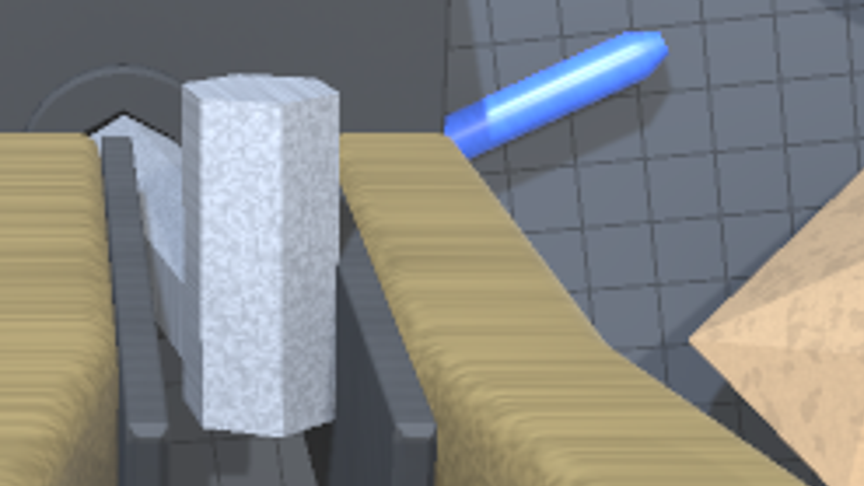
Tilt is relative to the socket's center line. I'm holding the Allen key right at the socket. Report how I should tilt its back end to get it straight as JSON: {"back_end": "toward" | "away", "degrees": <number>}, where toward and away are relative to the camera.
{"back_end": "away", "degrees": 5}
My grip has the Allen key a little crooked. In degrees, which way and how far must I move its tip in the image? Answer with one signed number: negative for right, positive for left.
-8°
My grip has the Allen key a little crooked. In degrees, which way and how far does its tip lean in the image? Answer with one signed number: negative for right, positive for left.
8°
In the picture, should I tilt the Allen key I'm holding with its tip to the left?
No
